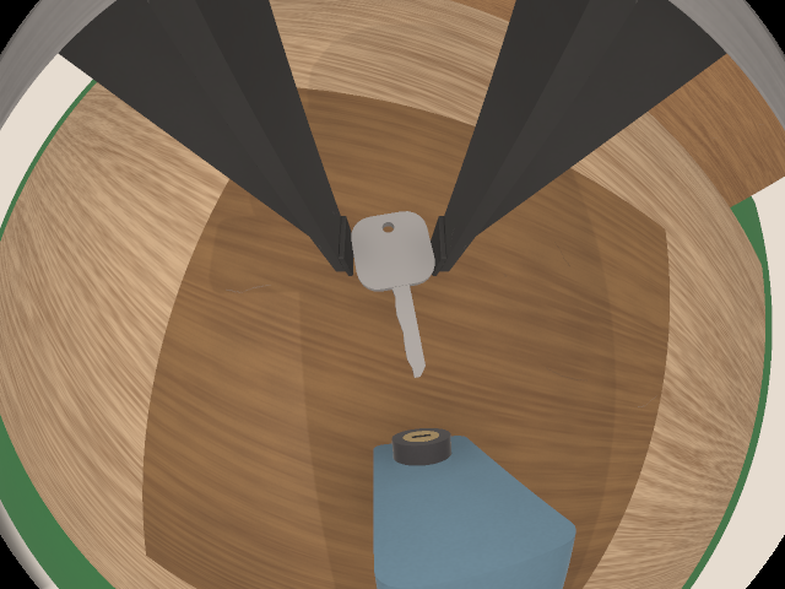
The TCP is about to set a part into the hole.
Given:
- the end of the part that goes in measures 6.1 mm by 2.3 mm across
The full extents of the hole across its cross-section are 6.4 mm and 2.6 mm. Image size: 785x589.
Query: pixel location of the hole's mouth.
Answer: (421, 436)

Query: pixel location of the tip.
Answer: (417, 376)

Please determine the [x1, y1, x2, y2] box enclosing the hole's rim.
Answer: [411, 433, 431, 438]

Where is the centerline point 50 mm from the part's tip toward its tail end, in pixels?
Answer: (387, 227)

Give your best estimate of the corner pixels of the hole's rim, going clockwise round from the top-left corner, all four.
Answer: (411, 436), (429, 433), (431, 436), (412, 438)

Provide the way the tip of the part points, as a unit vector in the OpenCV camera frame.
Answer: [0.18, 0.96, -0.20]

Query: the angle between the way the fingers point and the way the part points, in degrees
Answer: 90.2°

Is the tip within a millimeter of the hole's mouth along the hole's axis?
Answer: No

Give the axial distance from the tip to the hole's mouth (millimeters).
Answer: 21 mm

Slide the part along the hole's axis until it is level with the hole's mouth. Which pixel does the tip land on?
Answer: (422, 440)

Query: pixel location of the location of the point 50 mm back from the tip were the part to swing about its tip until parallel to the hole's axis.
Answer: (403, 225)

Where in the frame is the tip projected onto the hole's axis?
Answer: (416, 375)

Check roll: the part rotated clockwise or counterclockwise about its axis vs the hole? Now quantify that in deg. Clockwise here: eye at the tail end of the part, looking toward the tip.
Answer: Hard to tell from this view: somewhere between 19.0° clockwise and 10.0° counterclockwise. A closer look or another angle would help.

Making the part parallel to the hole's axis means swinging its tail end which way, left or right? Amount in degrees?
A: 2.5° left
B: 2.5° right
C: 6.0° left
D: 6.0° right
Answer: D

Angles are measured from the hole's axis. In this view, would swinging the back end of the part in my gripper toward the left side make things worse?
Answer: Yes

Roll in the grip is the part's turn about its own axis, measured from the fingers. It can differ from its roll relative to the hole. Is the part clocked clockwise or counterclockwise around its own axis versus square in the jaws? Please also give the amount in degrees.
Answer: Unclear from this view: probably between 24.0° clockwise and 5.0° counterclockwise. I'd look again from closer, or from another side.

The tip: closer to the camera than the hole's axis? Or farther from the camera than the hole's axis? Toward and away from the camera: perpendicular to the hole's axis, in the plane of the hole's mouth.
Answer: Closer

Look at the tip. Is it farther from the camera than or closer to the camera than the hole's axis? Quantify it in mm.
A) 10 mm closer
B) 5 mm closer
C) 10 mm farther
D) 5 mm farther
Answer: B
